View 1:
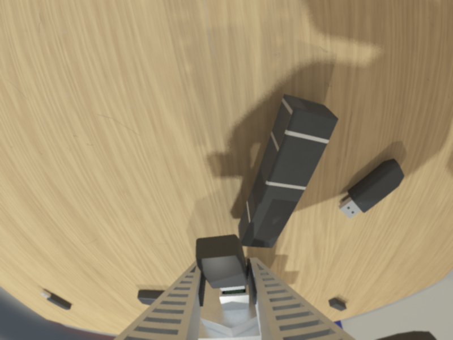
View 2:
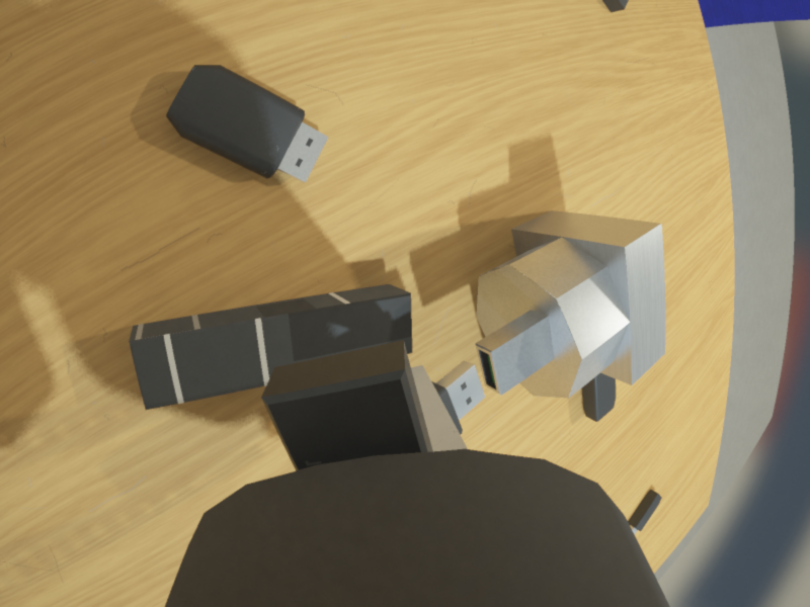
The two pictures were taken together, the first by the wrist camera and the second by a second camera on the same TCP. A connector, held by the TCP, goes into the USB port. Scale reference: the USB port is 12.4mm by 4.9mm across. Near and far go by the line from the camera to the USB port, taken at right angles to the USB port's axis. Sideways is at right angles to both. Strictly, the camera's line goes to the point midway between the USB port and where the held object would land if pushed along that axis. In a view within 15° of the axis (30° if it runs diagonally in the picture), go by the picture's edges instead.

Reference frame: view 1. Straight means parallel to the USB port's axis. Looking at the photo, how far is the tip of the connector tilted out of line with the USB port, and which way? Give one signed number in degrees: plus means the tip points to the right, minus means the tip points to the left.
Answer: 5°
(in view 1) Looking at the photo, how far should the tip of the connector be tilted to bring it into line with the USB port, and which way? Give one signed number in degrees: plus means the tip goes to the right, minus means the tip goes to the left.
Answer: -5°
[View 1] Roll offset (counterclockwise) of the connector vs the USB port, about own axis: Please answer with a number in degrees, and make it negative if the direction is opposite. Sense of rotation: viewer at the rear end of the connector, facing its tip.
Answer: 0
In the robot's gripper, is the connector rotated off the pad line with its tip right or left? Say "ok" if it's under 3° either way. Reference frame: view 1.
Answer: right
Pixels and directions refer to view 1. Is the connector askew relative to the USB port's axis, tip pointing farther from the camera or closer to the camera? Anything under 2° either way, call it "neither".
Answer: farther
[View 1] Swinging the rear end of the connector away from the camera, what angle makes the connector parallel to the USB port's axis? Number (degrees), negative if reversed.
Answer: 6
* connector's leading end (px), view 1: (232, 285)
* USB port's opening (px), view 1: (233, 289)
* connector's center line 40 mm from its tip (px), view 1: (218, 251)
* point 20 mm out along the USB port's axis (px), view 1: (231, 271)
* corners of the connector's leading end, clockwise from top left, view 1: (221, 283), (244, 280), (245, 288), (221, 291)
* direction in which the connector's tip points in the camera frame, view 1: [0.15, 0.72, 0.68]
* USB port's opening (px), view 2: (487, 370)
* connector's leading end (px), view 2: (474, 378)
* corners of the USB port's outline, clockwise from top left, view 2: (478, 348), (489, 354), (496, 390), (486, 384)
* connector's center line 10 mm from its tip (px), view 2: (449, 400)
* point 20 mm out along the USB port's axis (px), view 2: (429, 405)
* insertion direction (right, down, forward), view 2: [0.83, -0.42, 0.38]
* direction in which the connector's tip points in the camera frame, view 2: [0.74, -0.51, 0.43]
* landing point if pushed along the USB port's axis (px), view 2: (487, 370)
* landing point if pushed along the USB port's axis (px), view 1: (233, 289)
